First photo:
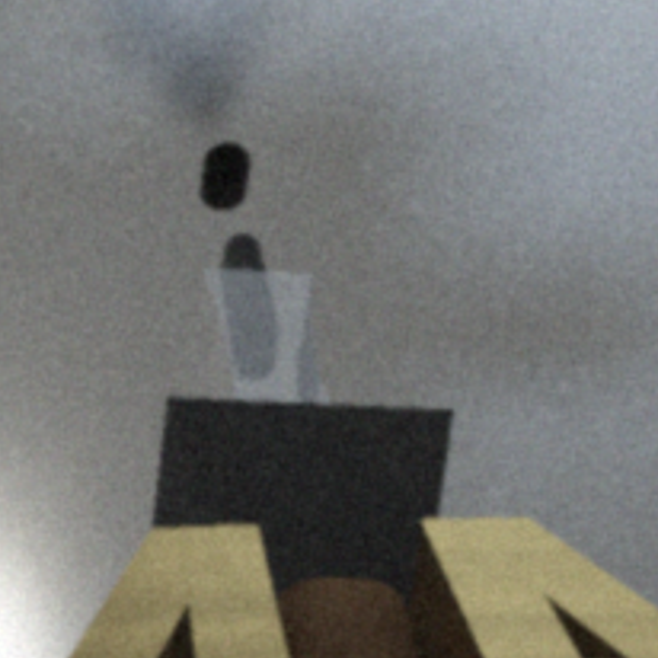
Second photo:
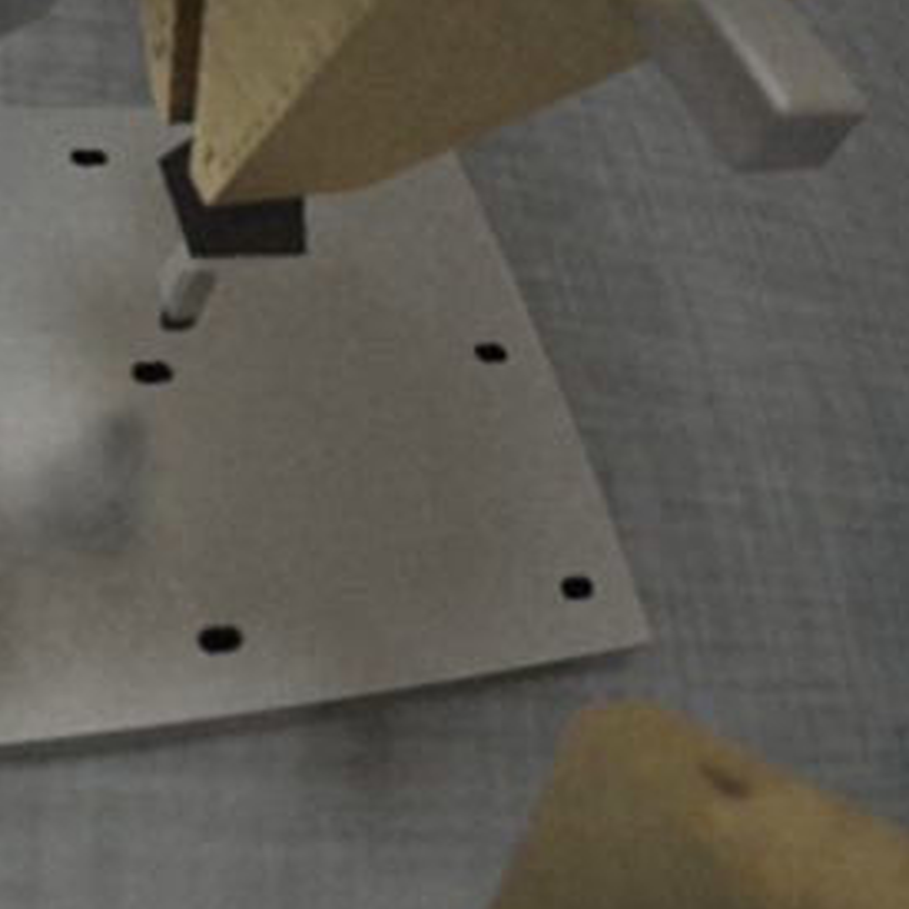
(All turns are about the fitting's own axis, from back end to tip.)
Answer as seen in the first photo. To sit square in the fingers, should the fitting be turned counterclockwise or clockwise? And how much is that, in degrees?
counterclockwise, 6 degrees
